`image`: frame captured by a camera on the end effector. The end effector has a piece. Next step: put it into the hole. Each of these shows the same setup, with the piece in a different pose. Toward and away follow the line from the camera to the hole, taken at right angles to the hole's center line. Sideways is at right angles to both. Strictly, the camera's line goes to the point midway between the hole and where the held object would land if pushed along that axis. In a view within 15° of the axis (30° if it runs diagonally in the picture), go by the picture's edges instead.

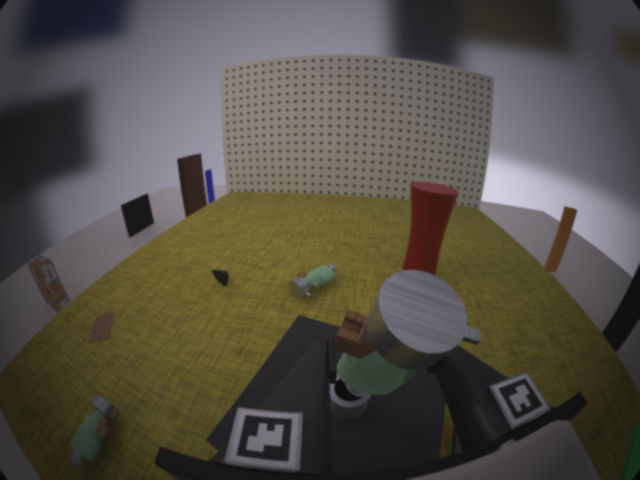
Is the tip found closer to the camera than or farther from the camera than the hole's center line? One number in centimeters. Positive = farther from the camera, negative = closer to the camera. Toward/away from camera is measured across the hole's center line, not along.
-0.1

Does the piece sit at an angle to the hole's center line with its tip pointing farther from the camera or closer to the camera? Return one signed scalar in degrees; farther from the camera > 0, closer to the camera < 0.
+14
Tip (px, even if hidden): [359, 384]
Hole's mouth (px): [350, 388]
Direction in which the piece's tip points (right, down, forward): [-0.11, 0.74, 0.66]

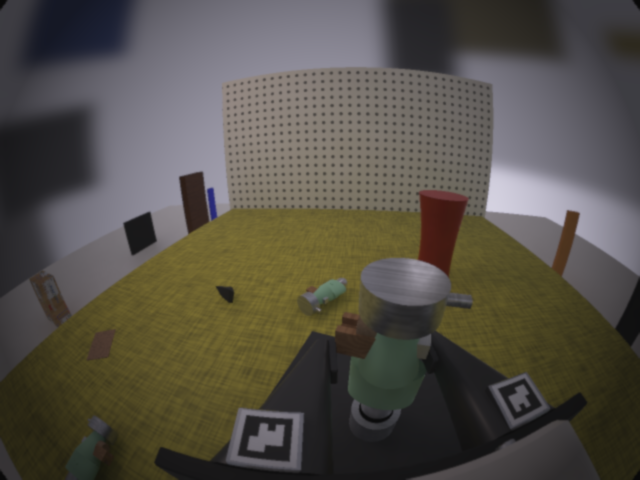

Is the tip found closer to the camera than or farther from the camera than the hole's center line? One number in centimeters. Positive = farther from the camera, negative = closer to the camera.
0.0

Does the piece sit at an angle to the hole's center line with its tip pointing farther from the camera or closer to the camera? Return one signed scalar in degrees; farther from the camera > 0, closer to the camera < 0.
0
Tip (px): [376, 408]
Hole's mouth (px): [376, 408]
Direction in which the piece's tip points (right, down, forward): [0.02, 0.93, 0.37]

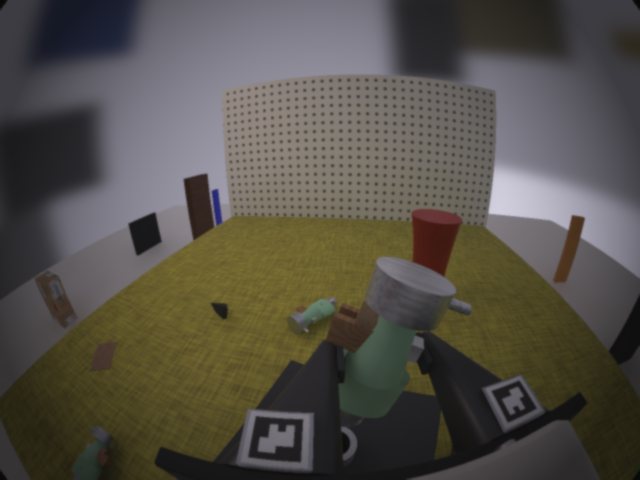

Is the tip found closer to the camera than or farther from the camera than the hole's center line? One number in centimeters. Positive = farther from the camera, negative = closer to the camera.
+0.3

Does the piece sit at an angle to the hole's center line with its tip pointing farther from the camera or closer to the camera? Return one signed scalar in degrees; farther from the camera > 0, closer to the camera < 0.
-8
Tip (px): [344, 416]
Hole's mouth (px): [334, 443]
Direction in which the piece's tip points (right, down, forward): [-0.26, 0.93, 0.26]

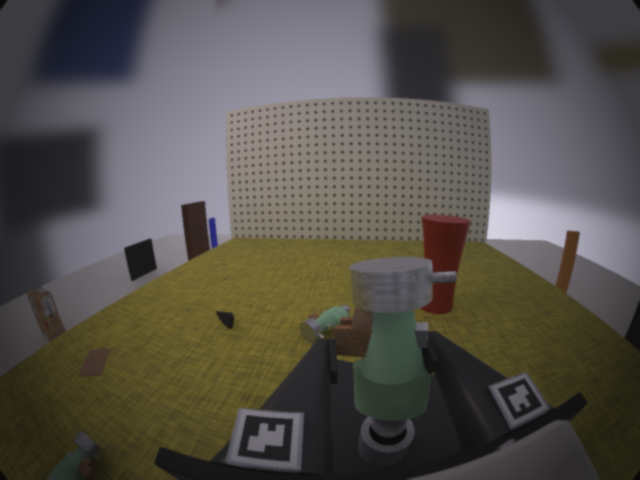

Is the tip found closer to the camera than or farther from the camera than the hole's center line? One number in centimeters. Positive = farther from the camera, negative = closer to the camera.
0.0

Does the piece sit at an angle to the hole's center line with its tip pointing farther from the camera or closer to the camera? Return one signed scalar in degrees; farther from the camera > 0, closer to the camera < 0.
-8
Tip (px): [388, 428]
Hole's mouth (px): [388, 430]
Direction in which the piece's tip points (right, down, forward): [0.09, 0.99, 0.05]

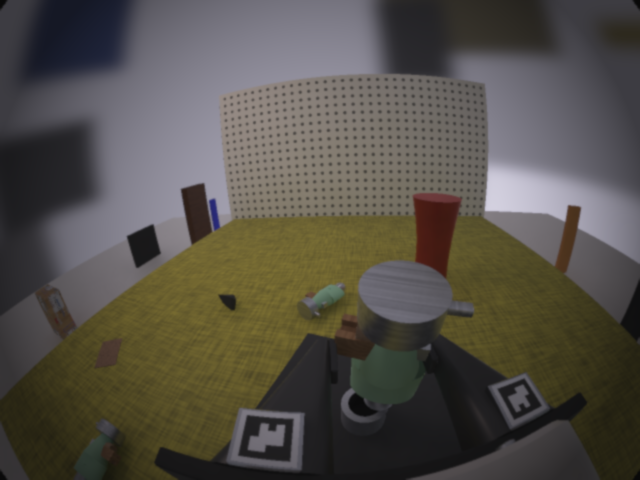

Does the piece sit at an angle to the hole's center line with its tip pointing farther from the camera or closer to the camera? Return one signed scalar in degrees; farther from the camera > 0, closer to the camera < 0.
+8
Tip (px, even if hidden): [378, 399]
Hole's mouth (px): [365, 402]
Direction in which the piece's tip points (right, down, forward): [0.06, 0.88, 0.48]

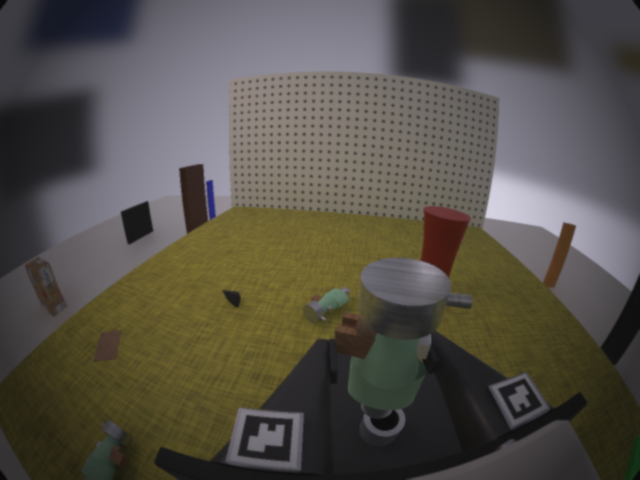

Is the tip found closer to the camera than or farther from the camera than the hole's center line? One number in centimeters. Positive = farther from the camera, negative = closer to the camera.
-0.9
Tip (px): [376, 408]
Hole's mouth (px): [384, 418]
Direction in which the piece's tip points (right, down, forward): [0.02, 0.93, 0.37]

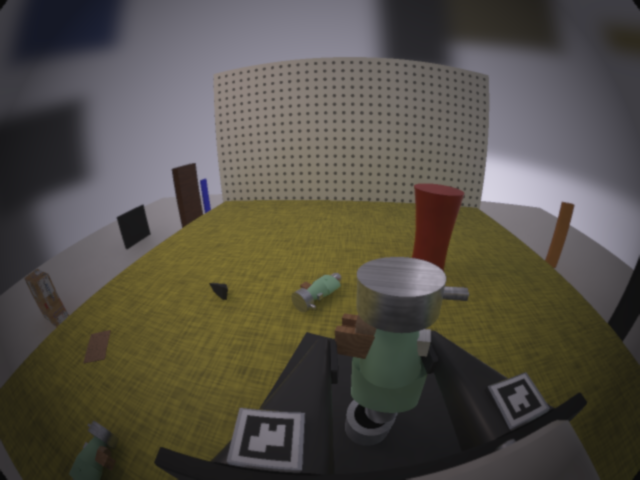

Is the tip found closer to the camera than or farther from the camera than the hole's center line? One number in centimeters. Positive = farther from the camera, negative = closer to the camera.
0.0

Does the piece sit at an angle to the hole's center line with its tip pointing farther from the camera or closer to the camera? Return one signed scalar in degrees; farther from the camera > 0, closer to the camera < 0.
-6
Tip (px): [381, 413]
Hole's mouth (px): [371, 414]
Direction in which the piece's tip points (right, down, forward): [0.05, 0.95, 0.30]

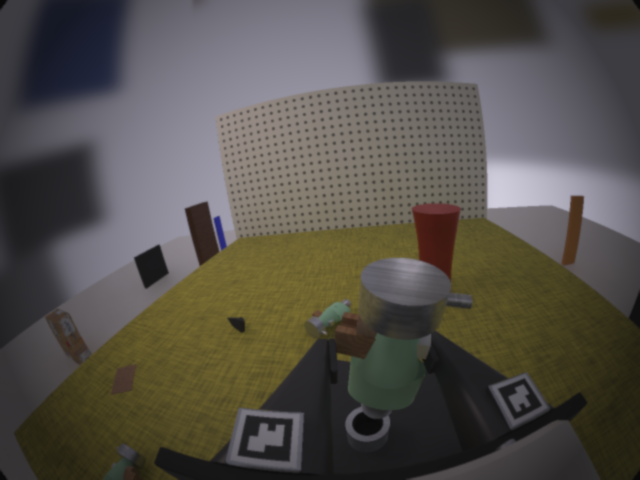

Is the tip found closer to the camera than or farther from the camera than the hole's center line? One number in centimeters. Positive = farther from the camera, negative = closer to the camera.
-0.2

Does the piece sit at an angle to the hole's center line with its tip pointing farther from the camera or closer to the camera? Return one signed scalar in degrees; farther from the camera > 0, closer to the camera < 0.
+3
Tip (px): [376, 408]
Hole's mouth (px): [367, 422]
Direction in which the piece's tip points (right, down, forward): [0.02, 0.93, 0.37]
